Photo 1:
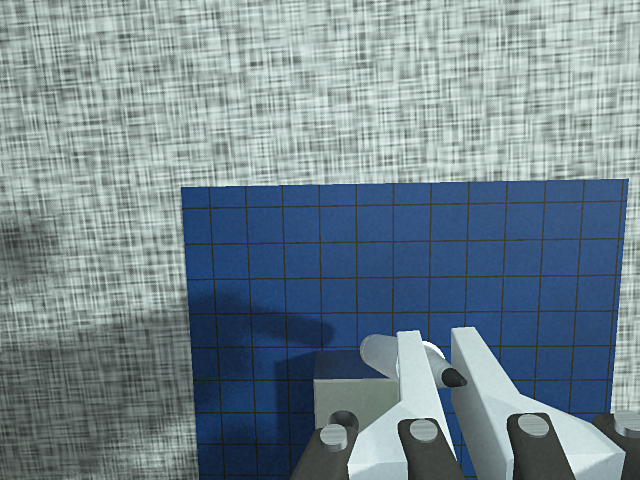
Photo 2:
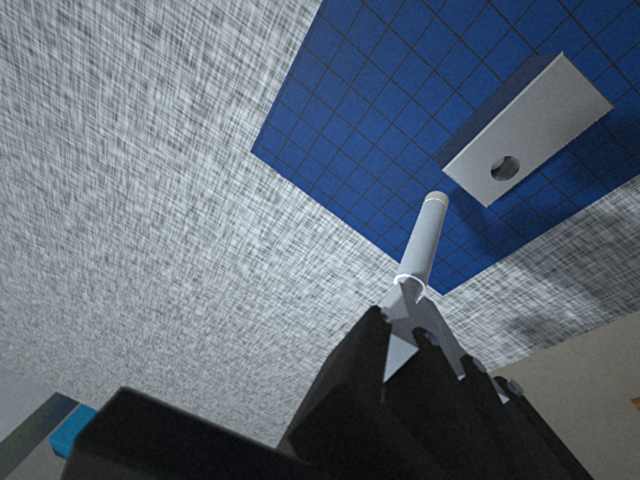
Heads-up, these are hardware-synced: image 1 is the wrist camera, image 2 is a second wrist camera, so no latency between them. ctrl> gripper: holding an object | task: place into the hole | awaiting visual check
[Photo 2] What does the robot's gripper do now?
Swing the object's rear end 15.1° to the right and 12.1° toward the top of the picture, pivoting on its leading end. Shift the object 0.0340 m to the right and 0.0218 m toward the top of the picture. Then guide it straight in.
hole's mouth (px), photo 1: (343, 425)
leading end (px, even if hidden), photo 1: (375, 350)
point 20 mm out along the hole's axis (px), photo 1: (343, 452)
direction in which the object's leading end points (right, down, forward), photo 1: [-0.05, 0.19, 0.98]
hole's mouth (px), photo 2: (505, 168)
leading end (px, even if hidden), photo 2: (436, 199)
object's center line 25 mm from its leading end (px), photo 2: (429, 223)
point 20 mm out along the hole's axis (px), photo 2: (519, 179)
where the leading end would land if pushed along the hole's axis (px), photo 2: (436, 198)
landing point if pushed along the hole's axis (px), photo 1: (374, 348)
